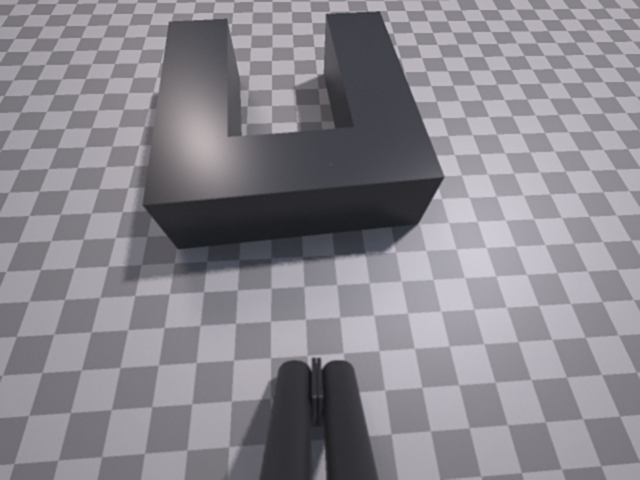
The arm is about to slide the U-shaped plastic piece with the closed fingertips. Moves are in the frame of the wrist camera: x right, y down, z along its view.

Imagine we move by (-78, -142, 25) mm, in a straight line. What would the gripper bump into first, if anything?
The U-shaped plastic piece
